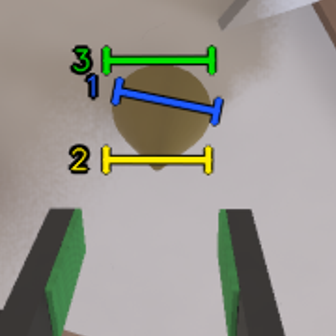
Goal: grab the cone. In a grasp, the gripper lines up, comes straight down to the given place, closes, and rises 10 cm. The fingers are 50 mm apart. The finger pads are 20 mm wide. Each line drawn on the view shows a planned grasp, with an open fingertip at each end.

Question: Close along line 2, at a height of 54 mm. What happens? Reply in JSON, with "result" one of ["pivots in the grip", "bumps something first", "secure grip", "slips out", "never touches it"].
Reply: {"result": "secure grip"}
